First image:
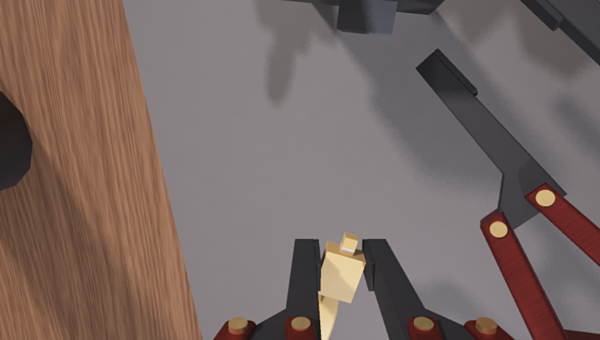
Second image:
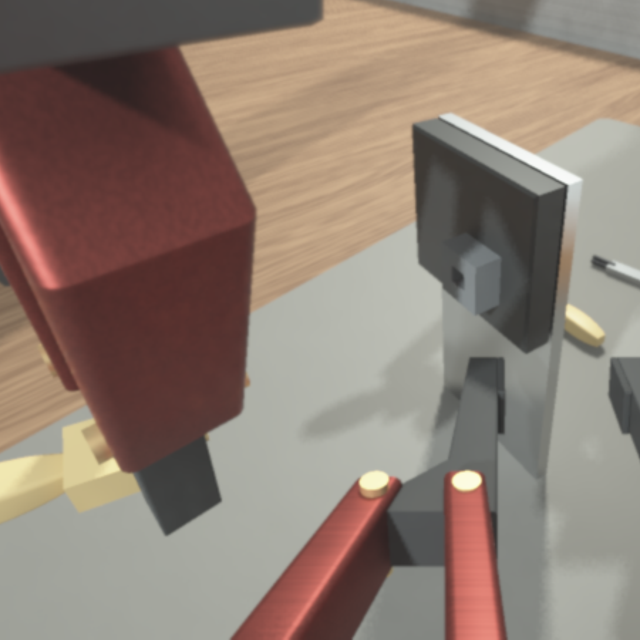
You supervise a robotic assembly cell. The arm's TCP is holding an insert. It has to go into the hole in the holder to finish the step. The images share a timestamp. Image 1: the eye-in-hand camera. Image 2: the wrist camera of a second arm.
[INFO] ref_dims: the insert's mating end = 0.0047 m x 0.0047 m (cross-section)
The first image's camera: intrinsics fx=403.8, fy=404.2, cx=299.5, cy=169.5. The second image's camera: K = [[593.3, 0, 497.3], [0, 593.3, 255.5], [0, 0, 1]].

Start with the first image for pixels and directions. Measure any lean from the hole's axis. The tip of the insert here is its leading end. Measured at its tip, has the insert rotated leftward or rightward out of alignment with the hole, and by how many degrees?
Rightward, 9.1°
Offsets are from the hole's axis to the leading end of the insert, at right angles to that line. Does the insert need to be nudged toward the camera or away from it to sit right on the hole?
Toward it
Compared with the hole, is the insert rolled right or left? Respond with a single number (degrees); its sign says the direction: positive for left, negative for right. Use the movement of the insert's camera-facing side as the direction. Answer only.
-7.4
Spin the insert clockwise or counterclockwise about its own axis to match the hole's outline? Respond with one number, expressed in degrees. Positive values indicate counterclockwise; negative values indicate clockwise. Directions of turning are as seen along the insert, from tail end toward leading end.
+7.4
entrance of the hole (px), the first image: [365, 32]
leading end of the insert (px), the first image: [351, 236]
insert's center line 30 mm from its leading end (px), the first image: [326, 306]
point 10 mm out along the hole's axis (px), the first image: [359, 68]
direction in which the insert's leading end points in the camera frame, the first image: [0.27, -0.92, -0.30]
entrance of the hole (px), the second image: [457, 278]
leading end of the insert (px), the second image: [205, 425]
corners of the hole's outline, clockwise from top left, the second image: [452, 266], [463, 275], [463, 291], [452, 282]
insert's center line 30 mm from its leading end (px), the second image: [26, 484]
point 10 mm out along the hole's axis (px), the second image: [425, 291]
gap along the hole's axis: 67 mm
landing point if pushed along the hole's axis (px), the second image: [470, 306]
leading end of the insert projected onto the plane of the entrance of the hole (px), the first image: [384, 36]
